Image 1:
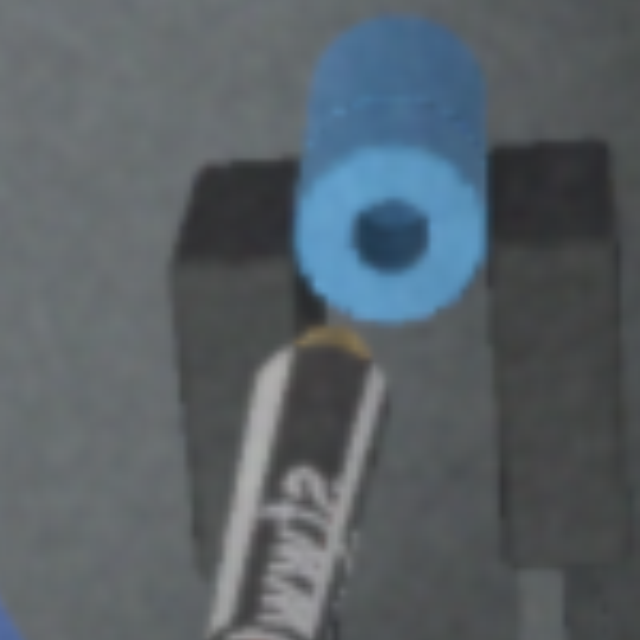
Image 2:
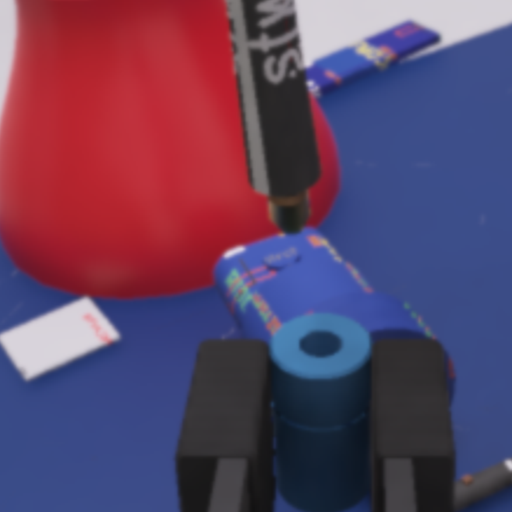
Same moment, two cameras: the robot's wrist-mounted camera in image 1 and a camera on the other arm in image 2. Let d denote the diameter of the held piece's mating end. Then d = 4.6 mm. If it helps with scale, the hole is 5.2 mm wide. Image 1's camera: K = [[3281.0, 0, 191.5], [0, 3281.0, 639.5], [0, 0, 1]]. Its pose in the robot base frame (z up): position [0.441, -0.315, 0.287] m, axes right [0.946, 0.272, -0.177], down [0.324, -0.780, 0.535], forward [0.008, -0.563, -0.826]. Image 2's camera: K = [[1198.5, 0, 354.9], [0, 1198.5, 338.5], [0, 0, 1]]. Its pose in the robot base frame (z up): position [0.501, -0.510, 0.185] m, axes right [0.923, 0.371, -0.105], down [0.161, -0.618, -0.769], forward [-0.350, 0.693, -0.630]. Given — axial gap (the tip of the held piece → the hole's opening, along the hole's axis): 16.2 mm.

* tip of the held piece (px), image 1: (335,343)
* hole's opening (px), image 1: (390,237)
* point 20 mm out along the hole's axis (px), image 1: (382,377)
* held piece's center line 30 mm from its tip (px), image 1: (272,617)
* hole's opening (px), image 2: (320,342)
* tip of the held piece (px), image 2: (292,228)
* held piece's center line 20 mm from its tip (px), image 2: (270,69)
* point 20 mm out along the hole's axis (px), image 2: (317,202)
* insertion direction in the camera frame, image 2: [0.00, 0.78, 0.62]
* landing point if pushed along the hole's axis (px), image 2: (296,340)
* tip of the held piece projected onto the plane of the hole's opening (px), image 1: (345,233)
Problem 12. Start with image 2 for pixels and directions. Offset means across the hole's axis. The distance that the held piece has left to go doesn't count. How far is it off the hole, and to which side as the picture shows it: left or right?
2.9 mm to the left
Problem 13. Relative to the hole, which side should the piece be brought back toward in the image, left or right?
Right
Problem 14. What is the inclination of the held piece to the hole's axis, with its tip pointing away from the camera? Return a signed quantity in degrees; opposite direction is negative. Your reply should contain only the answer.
2
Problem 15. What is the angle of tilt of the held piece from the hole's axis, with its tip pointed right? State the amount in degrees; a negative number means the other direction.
5
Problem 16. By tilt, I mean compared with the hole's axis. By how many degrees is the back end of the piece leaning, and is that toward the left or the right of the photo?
5°, toward the left.
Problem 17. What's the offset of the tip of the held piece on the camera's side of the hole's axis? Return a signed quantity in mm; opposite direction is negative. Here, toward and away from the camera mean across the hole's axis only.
-0.7
